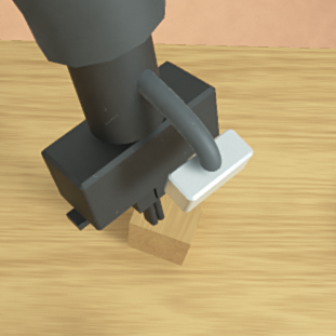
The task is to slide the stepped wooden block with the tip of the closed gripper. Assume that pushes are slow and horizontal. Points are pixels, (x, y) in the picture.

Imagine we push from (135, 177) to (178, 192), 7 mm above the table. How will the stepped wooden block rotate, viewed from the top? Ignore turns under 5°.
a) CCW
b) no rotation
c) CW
c
